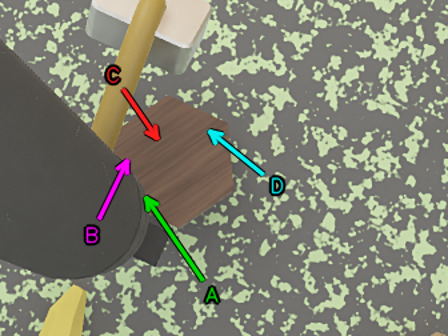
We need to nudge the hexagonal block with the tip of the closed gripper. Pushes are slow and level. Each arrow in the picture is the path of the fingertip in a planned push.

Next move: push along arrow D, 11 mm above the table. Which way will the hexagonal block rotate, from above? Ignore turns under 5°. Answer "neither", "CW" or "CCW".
CCW
